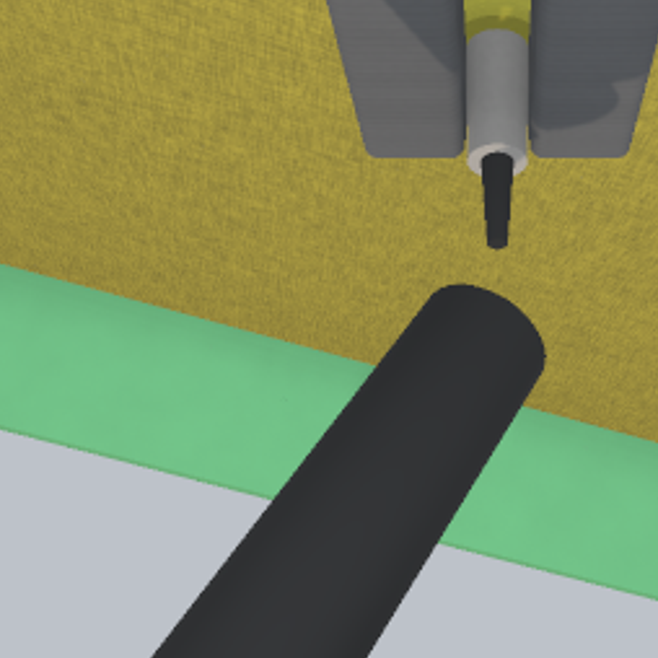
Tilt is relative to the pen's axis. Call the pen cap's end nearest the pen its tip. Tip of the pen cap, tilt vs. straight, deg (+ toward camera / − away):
-19°

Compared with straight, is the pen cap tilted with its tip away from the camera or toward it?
It's tilted with its tip away from the camera.

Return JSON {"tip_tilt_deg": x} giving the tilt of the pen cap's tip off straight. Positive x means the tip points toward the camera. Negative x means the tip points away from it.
{"tip_tilt_deg": -19}

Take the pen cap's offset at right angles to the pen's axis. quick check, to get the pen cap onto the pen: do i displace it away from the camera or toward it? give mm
away from the camera, 3.5 mm

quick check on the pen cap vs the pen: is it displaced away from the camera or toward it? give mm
toward the camera, 3.5 mm

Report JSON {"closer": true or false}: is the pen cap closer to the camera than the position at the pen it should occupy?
{"closer": true}

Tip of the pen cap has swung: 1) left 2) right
2

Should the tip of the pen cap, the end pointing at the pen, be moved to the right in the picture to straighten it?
No

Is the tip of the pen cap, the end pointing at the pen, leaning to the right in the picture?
Yes

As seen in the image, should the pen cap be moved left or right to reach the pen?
Right
